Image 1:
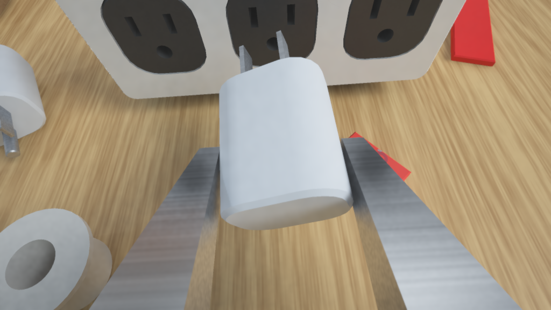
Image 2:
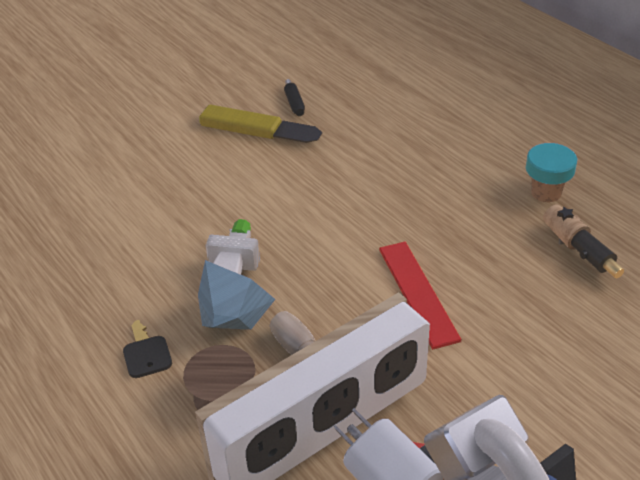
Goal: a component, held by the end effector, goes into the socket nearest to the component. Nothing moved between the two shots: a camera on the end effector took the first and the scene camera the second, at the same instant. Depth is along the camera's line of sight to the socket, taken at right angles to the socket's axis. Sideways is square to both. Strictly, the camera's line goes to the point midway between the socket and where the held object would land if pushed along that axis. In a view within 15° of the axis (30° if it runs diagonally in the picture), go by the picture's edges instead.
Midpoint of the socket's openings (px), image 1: [273, 29]
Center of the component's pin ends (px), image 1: [269, 56]
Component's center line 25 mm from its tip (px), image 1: [276, 117]
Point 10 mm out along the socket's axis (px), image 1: [274, 48]
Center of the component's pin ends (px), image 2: [347, 423]
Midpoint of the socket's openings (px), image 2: [336, 405]
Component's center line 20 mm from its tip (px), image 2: [373, 449]
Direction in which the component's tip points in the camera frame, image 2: [-0.64, -0.55, 0.54]
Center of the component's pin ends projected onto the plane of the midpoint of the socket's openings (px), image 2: [333, 408]
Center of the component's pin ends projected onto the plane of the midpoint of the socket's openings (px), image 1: [268, 34]

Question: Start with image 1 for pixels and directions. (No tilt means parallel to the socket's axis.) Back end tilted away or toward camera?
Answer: away

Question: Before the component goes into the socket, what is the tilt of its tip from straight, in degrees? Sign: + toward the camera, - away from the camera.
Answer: +3.9°

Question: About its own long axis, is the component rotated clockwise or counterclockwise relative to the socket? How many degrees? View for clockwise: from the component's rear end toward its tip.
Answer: 18.5° counterclockwise

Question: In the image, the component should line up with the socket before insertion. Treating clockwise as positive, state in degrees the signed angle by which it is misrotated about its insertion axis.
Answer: -18.5°

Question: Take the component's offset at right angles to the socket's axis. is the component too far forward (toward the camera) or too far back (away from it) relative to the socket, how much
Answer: too far back, 1.5 mm

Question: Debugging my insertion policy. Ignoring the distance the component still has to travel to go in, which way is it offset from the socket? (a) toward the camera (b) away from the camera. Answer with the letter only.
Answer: b

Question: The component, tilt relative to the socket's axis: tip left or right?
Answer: Left

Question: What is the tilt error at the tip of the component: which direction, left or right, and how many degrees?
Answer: Left, 2.8°

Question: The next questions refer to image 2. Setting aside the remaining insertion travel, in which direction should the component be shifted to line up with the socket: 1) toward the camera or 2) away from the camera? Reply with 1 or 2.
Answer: 1

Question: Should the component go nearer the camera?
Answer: Yes
